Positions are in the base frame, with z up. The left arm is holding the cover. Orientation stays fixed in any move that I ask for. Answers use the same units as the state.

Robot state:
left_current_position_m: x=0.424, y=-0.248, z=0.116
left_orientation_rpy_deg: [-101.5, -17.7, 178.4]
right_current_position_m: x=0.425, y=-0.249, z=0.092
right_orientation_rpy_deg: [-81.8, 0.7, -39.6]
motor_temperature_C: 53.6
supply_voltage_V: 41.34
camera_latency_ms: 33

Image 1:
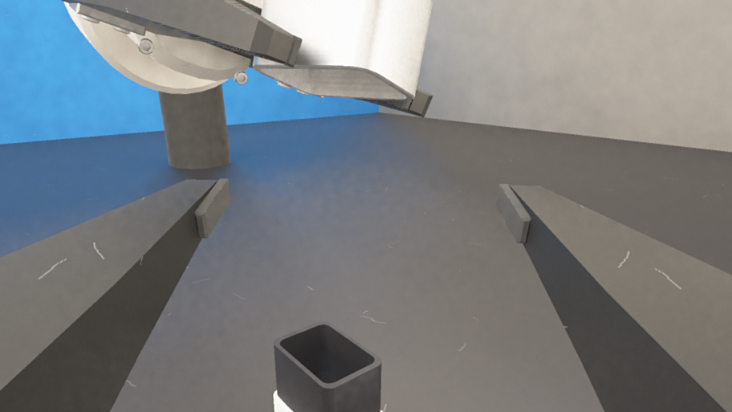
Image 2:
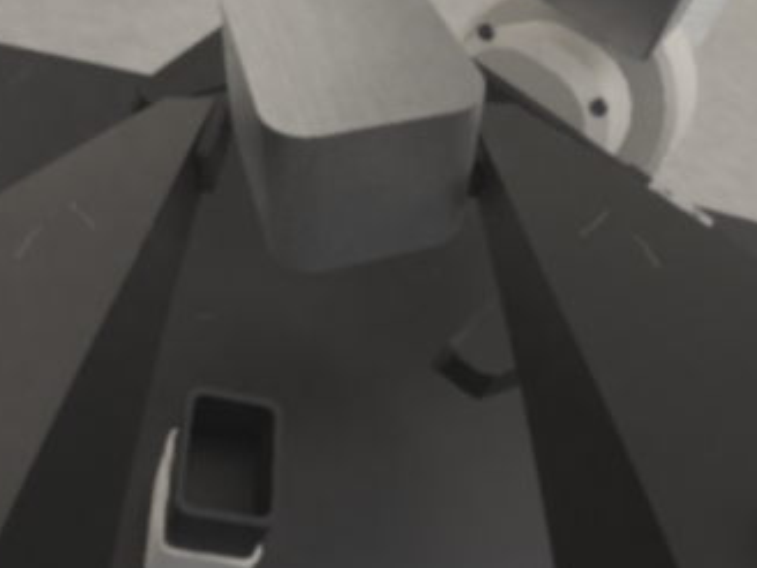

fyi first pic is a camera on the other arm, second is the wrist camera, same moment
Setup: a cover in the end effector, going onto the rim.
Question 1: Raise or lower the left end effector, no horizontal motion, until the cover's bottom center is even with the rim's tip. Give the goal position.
x=0.424, y=-0.248, z=0.048
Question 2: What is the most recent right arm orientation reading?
[-81.8, 0.7, -39.6]
